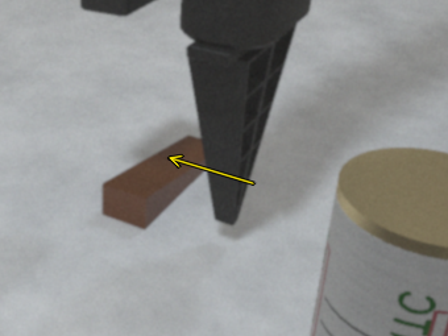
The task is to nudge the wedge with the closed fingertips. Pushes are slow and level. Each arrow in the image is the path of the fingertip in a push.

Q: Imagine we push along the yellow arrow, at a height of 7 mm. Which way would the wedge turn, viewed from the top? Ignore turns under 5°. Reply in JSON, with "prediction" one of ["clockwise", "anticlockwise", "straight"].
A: {"prediction": "anticlockwise"}
